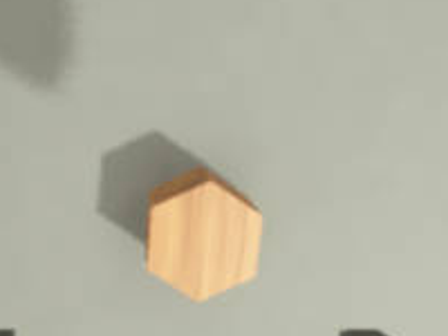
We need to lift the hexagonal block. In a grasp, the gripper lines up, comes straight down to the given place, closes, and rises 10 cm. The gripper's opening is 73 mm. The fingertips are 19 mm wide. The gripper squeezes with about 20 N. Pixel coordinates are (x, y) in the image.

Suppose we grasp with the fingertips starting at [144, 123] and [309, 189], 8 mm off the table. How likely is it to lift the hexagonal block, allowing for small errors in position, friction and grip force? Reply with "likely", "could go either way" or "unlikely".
unlikely
